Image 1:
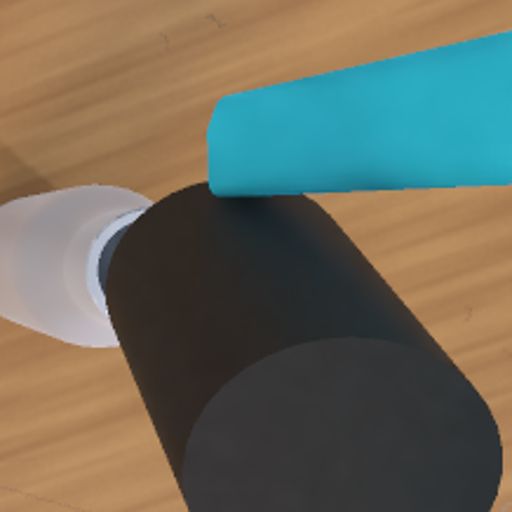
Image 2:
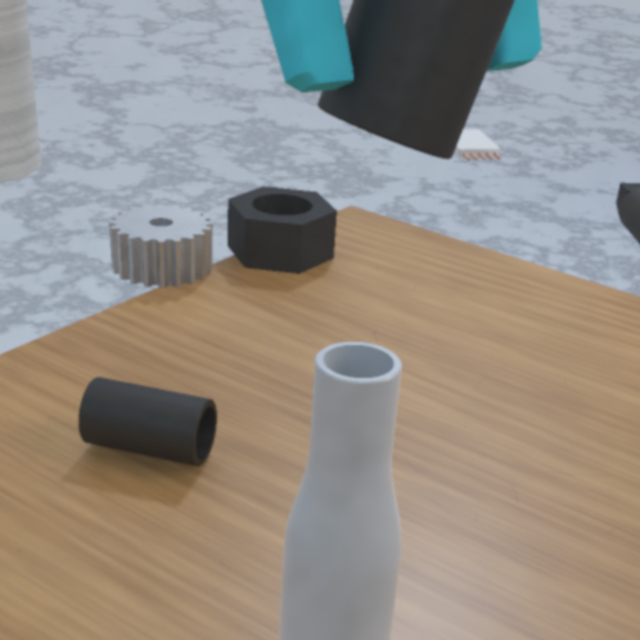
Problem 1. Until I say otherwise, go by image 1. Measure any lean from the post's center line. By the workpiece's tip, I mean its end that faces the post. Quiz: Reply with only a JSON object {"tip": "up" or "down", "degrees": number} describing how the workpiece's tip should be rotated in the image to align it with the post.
{"tip": "down", "degrees": 20.0}
